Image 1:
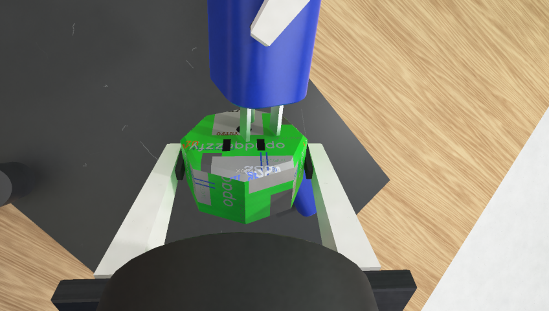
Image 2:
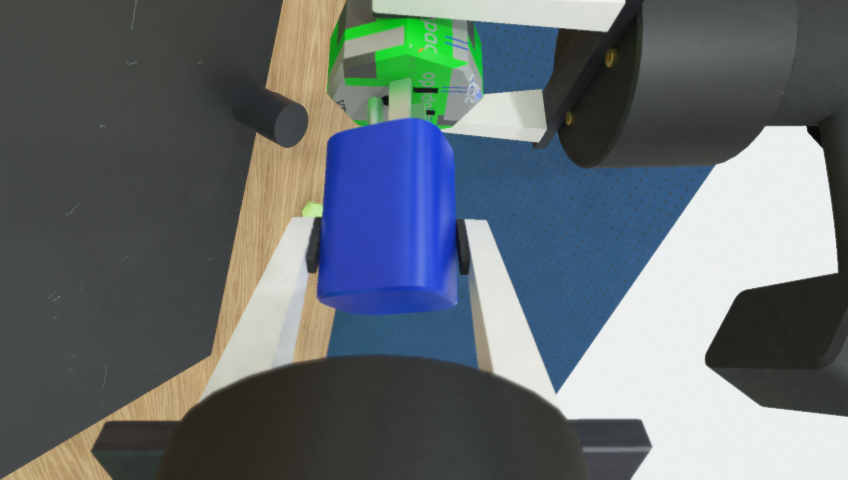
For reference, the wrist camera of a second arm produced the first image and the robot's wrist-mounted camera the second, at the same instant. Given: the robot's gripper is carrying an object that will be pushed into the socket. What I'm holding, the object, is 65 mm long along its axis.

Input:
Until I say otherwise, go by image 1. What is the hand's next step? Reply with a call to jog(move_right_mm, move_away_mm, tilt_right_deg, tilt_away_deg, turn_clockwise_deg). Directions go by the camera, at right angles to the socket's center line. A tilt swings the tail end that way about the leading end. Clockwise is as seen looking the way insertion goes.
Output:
jog(-4.1, -4.8, -3, 0, 23)
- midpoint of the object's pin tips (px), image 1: (254, 128)
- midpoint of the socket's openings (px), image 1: (243, 137)
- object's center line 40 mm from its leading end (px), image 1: (260, 22)
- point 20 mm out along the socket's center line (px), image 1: (242, 89)
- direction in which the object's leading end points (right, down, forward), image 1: [-0.09, 0.80, 0.59]
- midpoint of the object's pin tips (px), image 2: (392, 96)
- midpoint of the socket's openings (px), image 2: (408, 101)
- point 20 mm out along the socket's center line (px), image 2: (407, 159)
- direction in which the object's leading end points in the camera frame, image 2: [0.00, -0.95, 0.33]
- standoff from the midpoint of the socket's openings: 1.0 mm
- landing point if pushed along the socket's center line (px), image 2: (393, 93)
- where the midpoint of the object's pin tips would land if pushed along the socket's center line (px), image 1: (254, 130)
